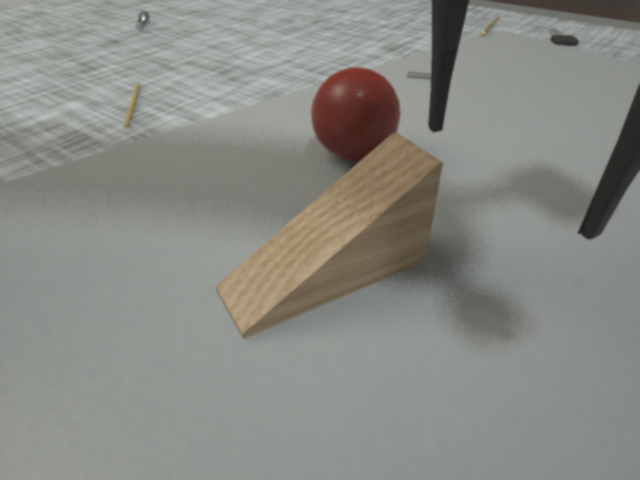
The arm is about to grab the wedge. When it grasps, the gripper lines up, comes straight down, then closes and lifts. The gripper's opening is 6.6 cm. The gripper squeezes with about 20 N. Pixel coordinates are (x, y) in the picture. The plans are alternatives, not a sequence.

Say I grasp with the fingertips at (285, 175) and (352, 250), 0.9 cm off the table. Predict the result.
A finger hits the wedge on the way in.

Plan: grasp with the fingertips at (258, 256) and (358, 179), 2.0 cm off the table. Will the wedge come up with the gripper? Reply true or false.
false

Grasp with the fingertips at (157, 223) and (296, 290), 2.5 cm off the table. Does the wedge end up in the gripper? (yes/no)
no
